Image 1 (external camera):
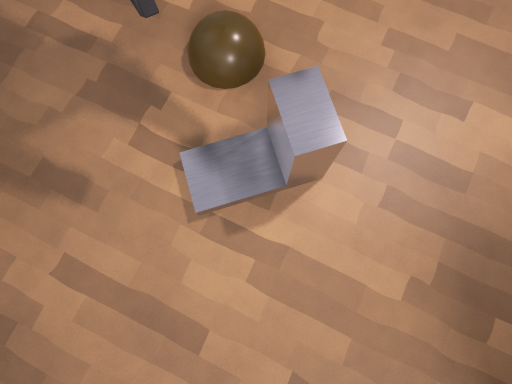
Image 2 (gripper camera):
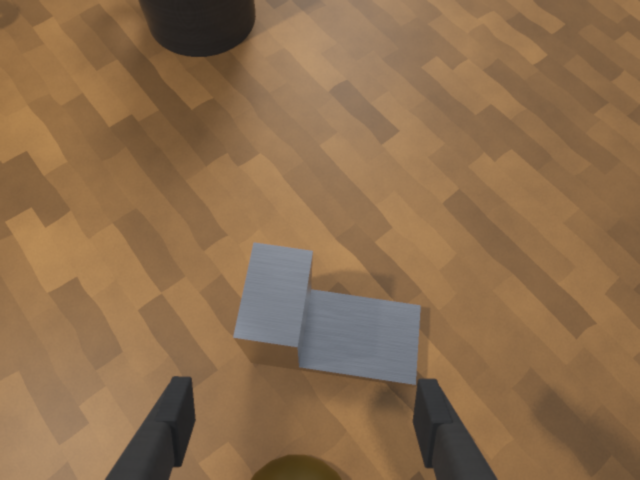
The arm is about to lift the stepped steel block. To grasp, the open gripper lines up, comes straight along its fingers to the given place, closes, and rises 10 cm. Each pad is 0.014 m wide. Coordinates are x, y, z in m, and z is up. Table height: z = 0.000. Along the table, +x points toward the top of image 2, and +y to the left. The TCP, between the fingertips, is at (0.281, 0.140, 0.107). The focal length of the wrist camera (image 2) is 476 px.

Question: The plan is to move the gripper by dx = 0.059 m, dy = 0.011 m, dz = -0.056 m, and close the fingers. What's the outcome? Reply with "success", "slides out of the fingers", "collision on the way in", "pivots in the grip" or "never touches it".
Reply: success

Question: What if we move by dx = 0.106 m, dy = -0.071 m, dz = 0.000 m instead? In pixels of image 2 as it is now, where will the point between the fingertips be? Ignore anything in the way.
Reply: (492, 109)

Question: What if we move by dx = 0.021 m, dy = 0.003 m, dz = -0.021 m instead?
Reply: (298, 340)
